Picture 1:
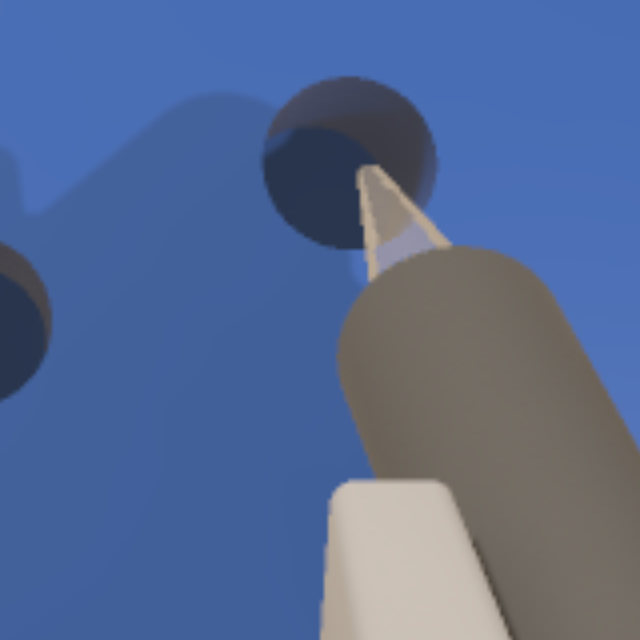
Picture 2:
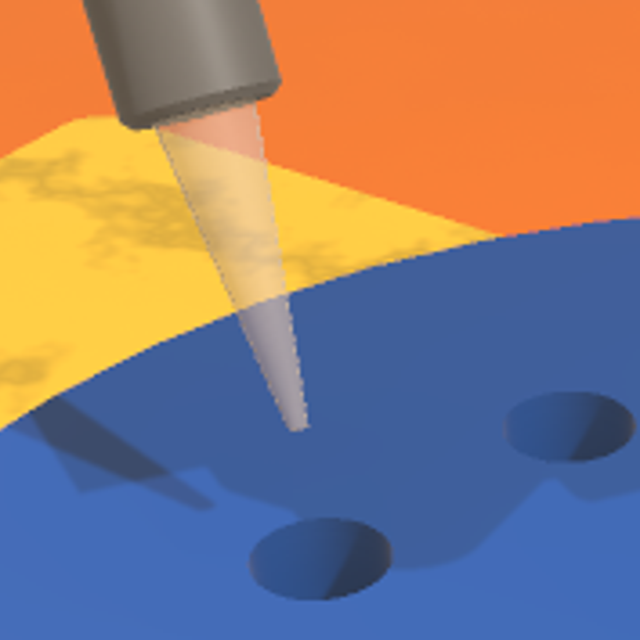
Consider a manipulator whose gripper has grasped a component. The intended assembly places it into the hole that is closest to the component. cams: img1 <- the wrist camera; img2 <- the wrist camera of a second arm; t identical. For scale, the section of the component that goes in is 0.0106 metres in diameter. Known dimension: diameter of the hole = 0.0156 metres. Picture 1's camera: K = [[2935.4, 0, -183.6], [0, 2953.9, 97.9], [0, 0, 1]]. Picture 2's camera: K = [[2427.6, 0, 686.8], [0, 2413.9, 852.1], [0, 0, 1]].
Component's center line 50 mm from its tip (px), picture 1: (498, 453)
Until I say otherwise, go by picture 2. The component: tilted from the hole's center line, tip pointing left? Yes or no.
No
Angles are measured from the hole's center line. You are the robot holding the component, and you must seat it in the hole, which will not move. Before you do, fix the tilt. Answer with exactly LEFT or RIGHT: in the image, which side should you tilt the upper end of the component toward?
RIGHT
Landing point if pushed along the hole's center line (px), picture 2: (312, 544)
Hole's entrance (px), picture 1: (349, 163)
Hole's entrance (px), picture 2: (320, 558)
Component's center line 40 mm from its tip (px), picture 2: (182, 41)
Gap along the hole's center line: 14.7 mm
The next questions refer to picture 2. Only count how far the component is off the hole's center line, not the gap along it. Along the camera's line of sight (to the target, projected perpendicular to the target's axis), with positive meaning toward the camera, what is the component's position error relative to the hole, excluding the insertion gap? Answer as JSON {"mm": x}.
{"mm": -2.8}
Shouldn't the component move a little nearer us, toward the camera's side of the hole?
Yes
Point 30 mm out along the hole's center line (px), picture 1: (393, 116)
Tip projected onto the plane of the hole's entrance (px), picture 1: (350, 195)
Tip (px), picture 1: (370, 176)
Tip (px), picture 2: (298, 429)
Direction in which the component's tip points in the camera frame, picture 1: [0.00, -0.35, 0.94]
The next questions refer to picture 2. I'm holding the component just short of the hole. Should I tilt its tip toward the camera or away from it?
Away from the camera.
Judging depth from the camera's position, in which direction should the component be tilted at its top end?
Toward the camera's position
